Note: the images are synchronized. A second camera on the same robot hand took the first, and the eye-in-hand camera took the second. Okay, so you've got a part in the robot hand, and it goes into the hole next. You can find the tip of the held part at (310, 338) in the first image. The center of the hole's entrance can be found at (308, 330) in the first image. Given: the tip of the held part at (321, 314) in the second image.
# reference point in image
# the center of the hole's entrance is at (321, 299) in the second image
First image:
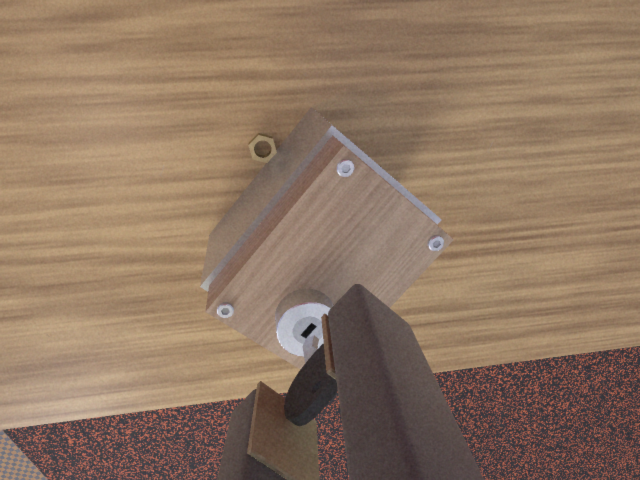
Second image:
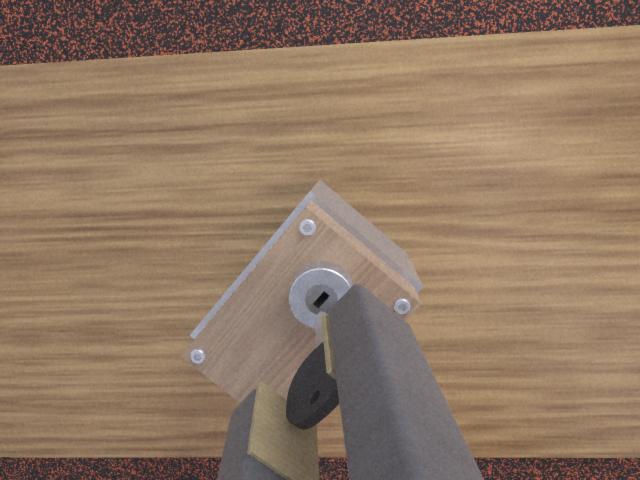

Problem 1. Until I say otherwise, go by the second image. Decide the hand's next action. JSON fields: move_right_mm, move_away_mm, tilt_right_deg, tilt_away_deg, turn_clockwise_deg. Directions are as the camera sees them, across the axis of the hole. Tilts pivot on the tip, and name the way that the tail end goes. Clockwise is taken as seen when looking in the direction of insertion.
{"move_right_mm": -1.1, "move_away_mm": -2.3, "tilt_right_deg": -5, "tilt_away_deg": -13, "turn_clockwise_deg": -2}
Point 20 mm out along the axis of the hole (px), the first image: (315, 362)
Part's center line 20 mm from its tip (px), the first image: (314, 360)
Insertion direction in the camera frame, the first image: [-0.15, -0.37, 0.92]
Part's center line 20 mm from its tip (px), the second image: (320, 350)
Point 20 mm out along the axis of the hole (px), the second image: (317, 319)
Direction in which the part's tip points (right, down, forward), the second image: [0.01, -0.43, 0.90]
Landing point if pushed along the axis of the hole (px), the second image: (322, 306)
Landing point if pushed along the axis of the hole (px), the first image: (306, 325)
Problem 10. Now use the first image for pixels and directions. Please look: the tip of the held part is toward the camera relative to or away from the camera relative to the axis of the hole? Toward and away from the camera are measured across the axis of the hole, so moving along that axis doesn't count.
Toward
